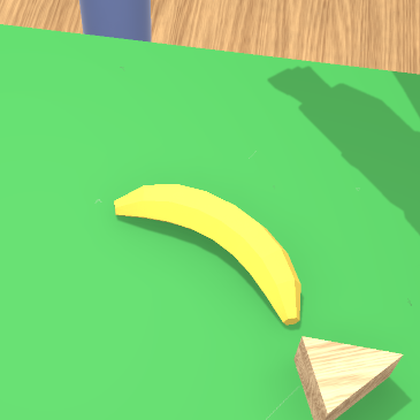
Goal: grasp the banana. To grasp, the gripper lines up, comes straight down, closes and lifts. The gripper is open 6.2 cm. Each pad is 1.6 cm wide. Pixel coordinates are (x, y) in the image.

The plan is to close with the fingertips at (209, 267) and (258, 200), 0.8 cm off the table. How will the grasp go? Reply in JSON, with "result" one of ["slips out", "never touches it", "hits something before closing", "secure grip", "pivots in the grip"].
{"result": "secure grip"}
